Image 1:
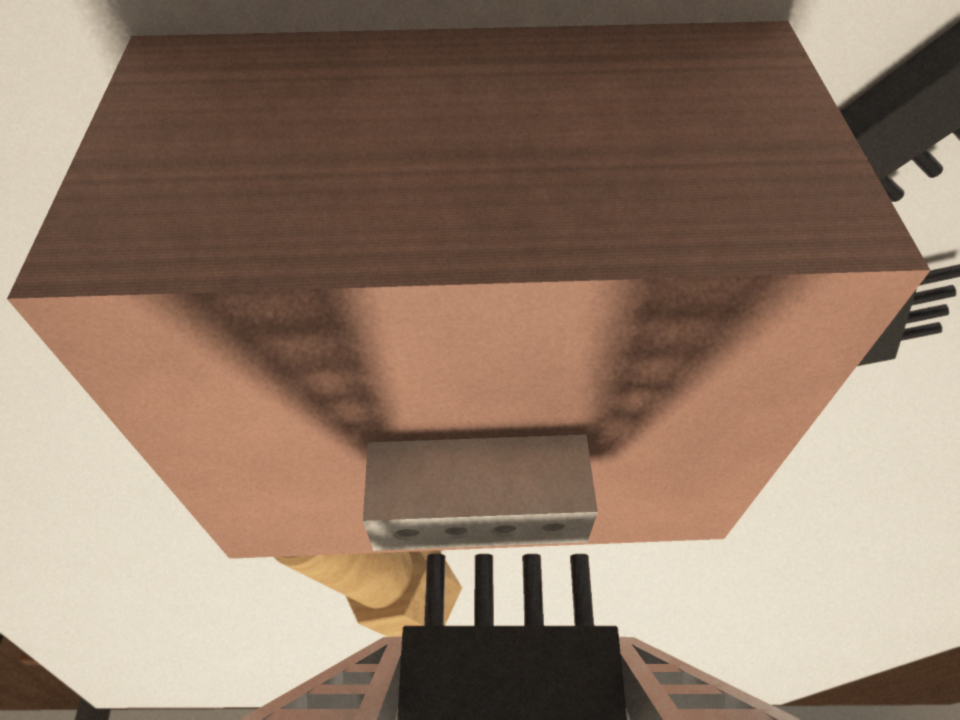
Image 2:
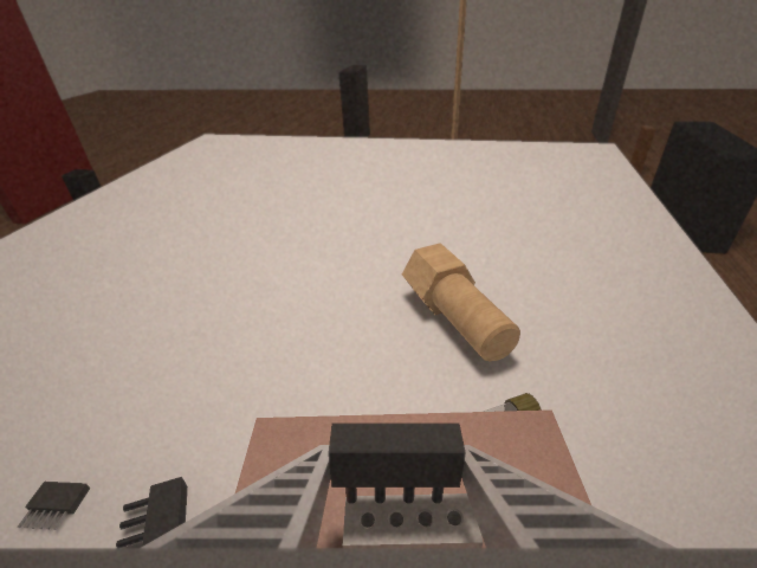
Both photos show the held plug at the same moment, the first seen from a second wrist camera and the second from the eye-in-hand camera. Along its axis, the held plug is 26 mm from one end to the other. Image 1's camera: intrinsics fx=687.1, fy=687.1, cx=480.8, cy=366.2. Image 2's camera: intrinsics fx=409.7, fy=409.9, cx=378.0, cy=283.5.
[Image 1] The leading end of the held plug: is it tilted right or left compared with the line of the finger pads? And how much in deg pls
0.0 degrees

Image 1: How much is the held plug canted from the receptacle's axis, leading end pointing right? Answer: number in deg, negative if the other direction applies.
2.5

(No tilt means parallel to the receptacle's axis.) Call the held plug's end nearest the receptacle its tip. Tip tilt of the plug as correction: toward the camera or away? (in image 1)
As correction, the tip should be tilted 4.3° away from the camera.

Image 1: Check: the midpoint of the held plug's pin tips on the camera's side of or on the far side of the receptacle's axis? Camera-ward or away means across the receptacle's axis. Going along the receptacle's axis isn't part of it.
Far side

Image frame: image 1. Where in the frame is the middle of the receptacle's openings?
[480, 532]

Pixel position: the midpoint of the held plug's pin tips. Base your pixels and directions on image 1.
[507, 555]

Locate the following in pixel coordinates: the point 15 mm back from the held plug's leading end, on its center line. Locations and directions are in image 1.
[509, 651]

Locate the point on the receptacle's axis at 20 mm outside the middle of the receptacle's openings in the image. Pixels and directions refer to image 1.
[486, 661]

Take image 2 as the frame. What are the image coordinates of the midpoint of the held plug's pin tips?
[394, 498]

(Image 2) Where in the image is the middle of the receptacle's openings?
[410, 518]

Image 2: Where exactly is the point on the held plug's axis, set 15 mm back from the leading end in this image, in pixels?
[395, 464]

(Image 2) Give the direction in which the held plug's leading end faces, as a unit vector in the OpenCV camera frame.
[0.00, 0.86, 0.51]

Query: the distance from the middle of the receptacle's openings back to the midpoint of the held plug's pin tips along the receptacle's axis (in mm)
2.7

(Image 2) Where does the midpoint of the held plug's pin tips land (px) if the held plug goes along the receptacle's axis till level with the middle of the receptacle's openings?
[394, 503]

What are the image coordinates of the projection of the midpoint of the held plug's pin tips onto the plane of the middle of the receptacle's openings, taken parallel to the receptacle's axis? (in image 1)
[506, 540]

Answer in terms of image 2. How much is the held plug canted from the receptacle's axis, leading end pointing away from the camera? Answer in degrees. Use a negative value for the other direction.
-4.5

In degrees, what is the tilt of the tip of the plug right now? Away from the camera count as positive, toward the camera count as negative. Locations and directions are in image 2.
-4.5°

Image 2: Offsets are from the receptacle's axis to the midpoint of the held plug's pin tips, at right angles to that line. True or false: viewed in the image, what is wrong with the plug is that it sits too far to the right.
False

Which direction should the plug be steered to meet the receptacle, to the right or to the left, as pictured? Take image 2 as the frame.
It should be steered to the right.
